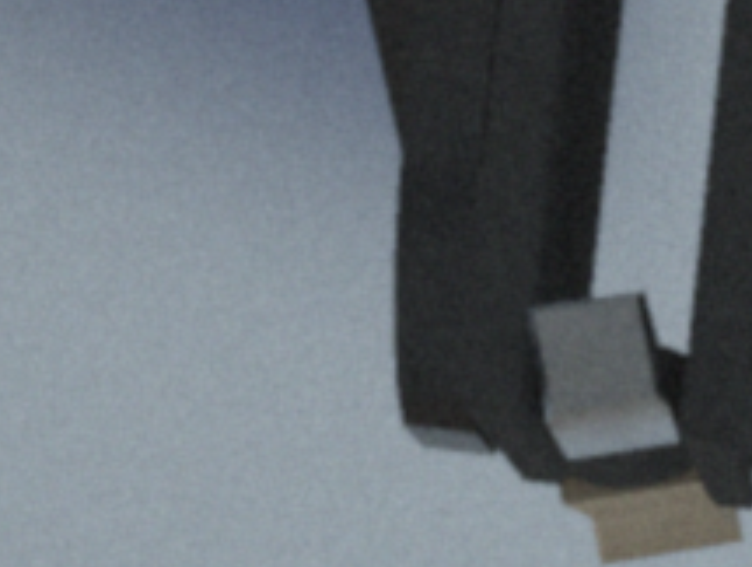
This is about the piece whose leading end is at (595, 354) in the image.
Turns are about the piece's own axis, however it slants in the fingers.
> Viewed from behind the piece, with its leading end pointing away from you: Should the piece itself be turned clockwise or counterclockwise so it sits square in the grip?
Counterclockwise
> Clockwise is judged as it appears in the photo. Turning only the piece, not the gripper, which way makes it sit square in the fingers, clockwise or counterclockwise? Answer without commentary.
Clockwise
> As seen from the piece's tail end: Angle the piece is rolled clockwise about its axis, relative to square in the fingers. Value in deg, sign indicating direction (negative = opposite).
17
